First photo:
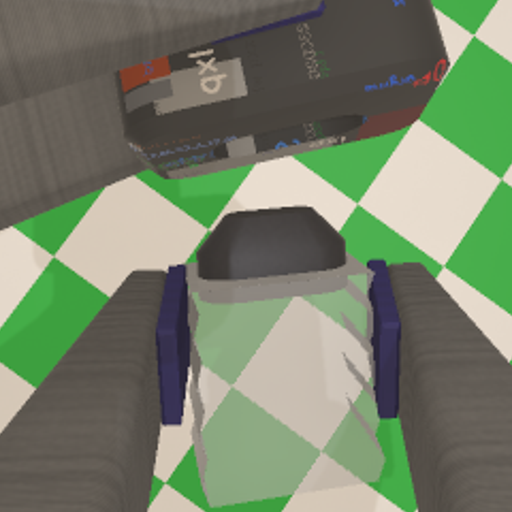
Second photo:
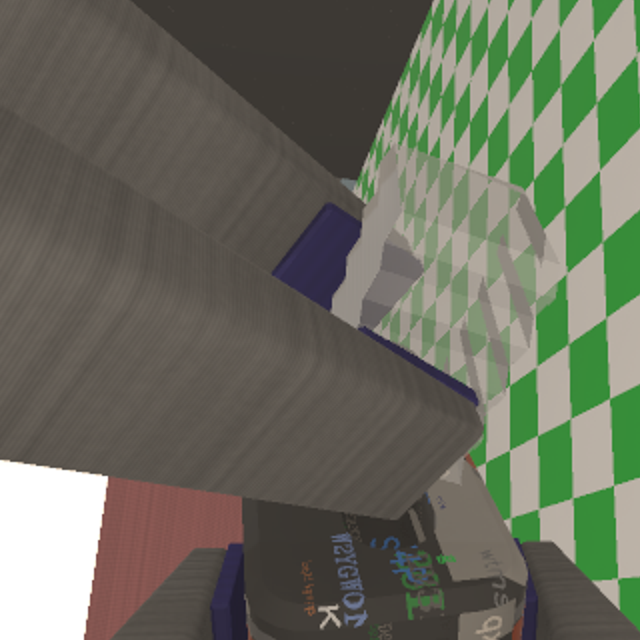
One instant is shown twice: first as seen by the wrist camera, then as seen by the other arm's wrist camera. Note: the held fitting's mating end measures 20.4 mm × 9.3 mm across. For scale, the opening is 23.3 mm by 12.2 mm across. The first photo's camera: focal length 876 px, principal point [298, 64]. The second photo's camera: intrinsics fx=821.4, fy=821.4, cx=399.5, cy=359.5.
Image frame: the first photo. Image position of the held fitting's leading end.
[269, 211]

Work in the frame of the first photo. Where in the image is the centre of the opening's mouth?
[289, 136]

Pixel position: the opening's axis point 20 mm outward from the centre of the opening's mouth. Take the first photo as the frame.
[322, 275]

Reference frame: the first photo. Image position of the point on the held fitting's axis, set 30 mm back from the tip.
[282, 432]

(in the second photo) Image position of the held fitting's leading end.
[362, 451]

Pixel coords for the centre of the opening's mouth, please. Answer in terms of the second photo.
[383, 495]

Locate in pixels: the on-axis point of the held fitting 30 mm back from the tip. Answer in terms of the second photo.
[453, 238]

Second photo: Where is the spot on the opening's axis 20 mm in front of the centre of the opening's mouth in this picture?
[384, 361]

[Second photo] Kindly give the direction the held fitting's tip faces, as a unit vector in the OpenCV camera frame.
[-0.34, 0.81, 0.47]

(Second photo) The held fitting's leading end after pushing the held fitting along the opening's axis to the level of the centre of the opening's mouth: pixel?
[362, 521]

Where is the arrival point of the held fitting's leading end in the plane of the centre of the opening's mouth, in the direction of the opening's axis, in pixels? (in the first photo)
[253, 139]

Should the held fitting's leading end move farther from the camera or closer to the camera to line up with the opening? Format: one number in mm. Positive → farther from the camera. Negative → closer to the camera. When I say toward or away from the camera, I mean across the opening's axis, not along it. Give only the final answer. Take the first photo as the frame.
4

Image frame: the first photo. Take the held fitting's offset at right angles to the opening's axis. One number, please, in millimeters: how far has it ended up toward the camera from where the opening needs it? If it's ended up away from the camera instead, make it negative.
+4 mm

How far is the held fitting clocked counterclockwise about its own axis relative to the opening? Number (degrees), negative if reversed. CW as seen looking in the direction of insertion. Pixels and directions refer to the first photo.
-8

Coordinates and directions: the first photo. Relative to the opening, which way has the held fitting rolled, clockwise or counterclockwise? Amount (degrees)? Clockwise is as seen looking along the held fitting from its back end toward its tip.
Clockwise, 8 deg

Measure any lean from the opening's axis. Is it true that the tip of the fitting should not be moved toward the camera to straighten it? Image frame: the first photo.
Yes

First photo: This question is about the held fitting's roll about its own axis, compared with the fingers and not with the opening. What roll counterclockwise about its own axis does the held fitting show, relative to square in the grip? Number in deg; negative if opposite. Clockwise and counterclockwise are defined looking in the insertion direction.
-10

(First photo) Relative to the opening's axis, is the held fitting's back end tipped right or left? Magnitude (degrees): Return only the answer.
Left, 9 deg

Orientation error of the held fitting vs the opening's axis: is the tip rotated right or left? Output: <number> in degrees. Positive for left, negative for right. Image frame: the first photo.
-9

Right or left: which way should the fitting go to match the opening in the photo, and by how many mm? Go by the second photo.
Right, 3 mm

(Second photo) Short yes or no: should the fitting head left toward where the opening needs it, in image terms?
No

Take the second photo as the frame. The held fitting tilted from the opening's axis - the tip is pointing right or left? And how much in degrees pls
Left, 19 deg

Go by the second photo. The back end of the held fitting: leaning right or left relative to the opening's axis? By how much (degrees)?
Right, 19 deg
